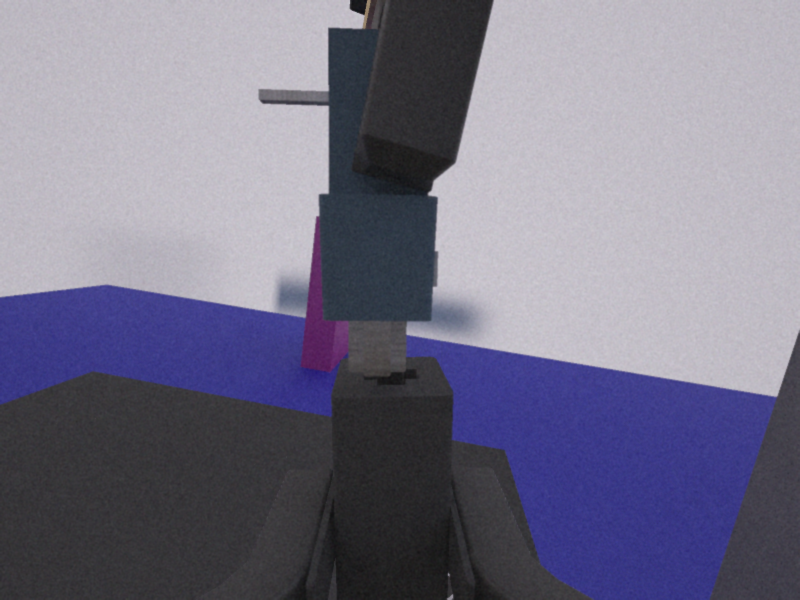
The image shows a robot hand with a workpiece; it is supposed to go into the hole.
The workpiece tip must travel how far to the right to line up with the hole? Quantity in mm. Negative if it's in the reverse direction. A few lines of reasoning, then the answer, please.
Tip at (377, 368), hole at (390, 374)
Gap along the axis ≈ 2.6 mm
Pushed straight in, it lands at (377, 387)
Its miss has a component of 13.0 px to the left
Scale that way ≈ 7.24 px/mm
Offset = 13.0 / 7.24 = 1.8 mm
Answer: 1.8
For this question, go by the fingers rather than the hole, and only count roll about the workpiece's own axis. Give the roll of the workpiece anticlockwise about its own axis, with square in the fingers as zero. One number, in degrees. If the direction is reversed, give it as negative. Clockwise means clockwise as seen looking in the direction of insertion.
-10
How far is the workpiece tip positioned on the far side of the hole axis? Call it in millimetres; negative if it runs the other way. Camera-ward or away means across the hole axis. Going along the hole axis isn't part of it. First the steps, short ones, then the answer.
Tip at (377, 368), hole at (390, 374)
Gap along the axis ≈ 2.6 mm
Pushed straight in, it lands at (377, 387)
Its miss has a component of 12.9 px nearer to the camera
Scale that way ≈ 2.75 px/mm
Offset = 12.9 / 2.75 = 4.7 mm
Answer: -4.7
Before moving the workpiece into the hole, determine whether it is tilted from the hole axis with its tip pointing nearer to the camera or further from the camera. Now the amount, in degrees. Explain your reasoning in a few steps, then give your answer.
If it were straight, the workpiece would be seen about 70° from end-on
It's seen about 74° from end-on
Its rear end leans 74 - 70 = 4° further from the camera, so its tip points nearer to the camera
Answer: Nearer, 4 degrees
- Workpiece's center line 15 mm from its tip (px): (378, 252)
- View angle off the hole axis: 69 degrees
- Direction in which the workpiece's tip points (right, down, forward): [-0.01, 1.00, 0.10]
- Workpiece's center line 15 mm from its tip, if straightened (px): (376, 252)
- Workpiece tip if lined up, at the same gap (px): (390, 356)
